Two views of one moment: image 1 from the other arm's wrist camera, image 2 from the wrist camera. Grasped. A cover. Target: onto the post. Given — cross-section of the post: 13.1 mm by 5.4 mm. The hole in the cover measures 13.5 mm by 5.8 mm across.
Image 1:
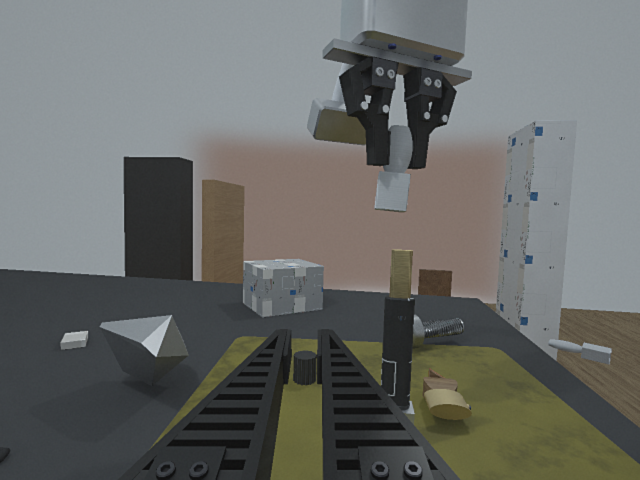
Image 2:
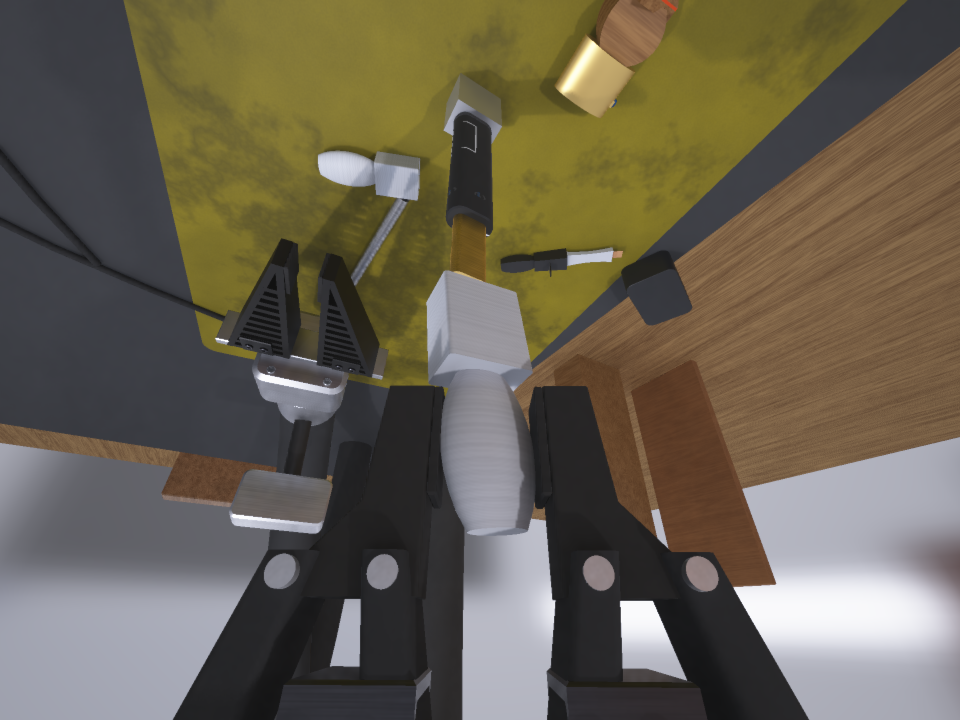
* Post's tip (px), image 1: (402, 250)
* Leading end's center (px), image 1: (389, 210)
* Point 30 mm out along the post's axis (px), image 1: (404, 201)
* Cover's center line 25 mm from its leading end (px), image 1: (394, 173)
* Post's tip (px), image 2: (467, 281)
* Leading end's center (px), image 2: (471, 297)
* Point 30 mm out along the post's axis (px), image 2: (465, 356)
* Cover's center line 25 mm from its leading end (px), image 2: (481, 379)
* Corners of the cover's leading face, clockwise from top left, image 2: (444, 268), (517, 292), (494, 321), (425, 303)
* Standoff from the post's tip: 24.5 mm
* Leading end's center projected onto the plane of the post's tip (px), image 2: (473, 234)
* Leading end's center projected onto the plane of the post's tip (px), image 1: (388, 247)

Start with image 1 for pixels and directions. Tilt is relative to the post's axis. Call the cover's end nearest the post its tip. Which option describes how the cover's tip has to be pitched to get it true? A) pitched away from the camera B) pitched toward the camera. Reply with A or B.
A

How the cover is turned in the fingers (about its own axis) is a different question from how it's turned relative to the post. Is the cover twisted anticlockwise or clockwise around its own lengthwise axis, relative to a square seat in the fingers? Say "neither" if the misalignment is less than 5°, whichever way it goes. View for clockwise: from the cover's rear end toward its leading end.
Clockwise

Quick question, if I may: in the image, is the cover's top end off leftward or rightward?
It is off 4° rightward.

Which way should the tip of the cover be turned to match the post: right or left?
Right

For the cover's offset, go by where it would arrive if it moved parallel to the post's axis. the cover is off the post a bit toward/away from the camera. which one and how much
away, 16.7 mm

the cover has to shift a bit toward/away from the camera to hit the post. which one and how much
toward, 16.7 mm

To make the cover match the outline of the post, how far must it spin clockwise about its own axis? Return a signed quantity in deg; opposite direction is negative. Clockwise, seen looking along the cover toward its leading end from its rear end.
2

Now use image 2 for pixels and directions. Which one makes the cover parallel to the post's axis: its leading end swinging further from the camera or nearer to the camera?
Nearer

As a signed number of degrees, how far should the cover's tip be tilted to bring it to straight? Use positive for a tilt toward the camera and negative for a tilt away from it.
+2°
